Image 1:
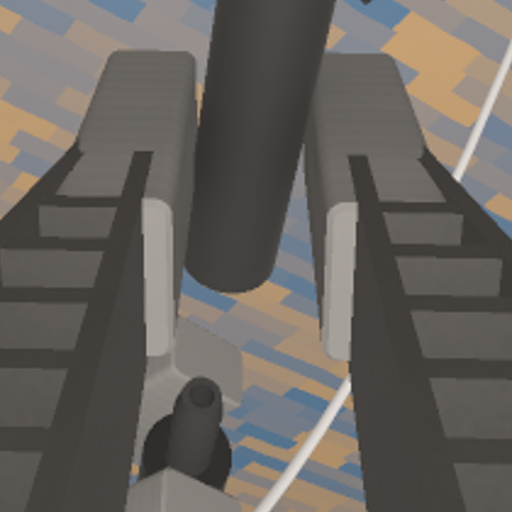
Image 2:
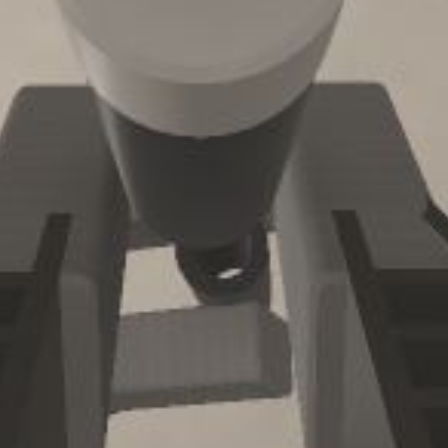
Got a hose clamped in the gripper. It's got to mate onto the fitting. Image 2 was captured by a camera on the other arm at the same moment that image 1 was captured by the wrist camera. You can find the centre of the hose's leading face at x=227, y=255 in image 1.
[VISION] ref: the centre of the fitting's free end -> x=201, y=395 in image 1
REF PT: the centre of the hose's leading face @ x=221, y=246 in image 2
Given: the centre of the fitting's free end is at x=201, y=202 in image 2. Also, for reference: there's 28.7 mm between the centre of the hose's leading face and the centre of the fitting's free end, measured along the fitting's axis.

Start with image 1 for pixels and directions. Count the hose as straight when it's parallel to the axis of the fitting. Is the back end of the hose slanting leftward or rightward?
It slants leftward.

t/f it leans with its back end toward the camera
false

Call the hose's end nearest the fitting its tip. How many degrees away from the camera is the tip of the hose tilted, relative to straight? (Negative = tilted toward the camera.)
-3°
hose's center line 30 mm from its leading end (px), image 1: x=263, y=64
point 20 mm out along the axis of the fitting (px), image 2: x=202, y=231
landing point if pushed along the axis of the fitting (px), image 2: x=225, y=207

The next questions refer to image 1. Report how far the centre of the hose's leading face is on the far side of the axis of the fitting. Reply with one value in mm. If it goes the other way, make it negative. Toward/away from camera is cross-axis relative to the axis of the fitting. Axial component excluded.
+2.2

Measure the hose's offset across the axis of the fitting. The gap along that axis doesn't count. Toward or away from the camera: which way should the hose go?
Toward the camera
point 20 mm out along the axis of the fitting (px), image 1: x=222, y=313
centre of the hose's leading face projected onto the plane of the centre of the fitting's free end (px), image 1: x=198, y=379
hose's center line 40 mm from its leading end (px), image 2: x=233, y=286

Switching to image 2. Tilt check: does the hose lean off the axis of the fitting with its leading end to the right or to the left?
left

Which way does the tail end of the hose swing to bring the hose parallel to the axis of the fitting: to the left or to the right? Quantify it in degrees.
left, 4°
